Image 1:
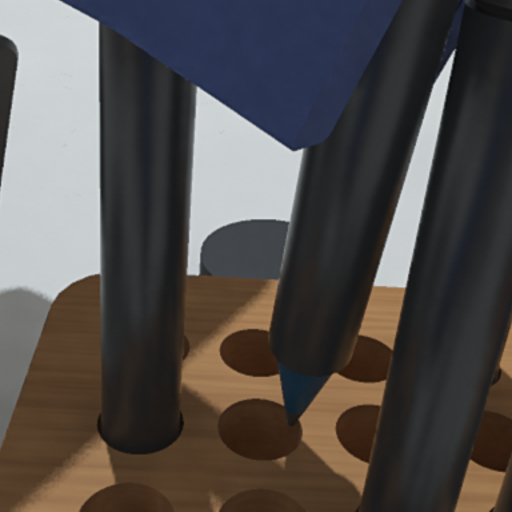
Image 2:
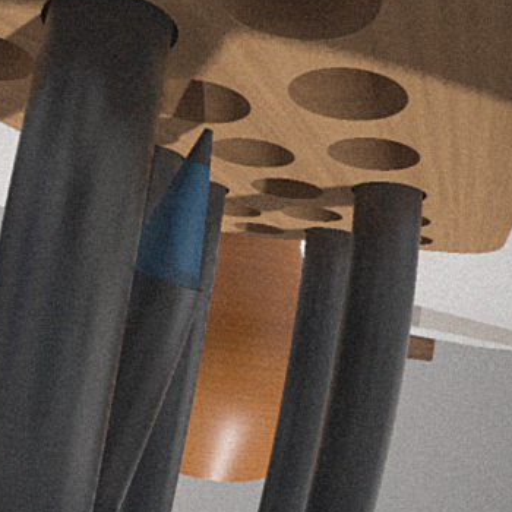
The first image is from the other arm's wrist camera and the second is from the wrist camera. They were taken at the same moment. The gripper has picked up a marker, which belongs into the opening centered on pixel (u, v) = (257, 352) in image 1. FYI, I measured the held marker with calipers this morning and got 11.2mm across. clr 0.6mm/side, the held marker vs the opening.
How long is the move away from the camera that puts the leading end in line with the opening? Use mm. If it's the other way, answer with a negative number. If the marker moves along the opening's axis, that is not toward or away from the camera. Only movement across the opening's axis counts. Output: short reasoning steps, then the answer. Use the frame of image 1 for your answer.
Image 1: leading end at (290, 423), opening at (257, 352)
Image 2: leading end at (208, 129), opening at (348, 96)
Let g be the gap along the axis, d the offset away from image 1's camera, and s the offset to the right in image 1
s ≈ 6.5 mm
In image 1 it looks -9.5 mm out along the axis: 0.78 g + 0.62 d - 0.02 s = -9.5
In image 2 it looks -16.3 mm across the axis (right is positive): 1.0 d + 0.09 s = -16.3
Solving: g = 1.4 mm, d = -16.9 mm
So: +16.9

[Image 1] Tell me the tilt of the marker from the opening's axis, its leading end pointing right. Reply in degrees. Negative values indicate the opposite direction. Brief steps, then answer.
Leading end at (290, 423)
50 mm back along its center line: (358, 145)
If it were straight, that would be at (337, 96)
The difference has a component of 22.9 px right
At about 9.18 px/mm, that's 22.9 / 9.18 = 2.5 mm
Its back end leans asin(2.5 / 50) = 3° that way, so its leading end points left
So: -3

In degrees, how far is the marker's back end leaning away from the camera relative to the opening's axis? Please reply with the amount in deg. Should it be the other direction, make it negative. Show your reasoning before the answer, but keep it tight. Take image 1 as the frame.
If it were straight, the marker would be seen about 47° from end-on
It's seen about 35° from end-on
Its back end leans 47 - 35 = 12° closer to the camera, so its leading end points farther from the camera
So: -12

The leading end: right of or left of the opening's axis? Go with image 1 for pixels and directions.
right
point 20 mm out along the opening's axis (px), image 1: (268, 248)
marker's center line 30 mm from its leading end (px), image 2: (126, 366)
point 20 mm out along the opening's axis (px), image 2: (331, 296)
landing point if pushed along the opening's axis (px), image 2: (210, 117)
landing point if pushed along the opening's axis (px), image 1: (289, 431)

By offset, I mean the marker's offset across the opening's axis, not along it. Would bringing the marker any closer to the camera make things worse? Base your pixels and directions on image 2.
No

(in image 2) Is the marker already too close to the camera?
No
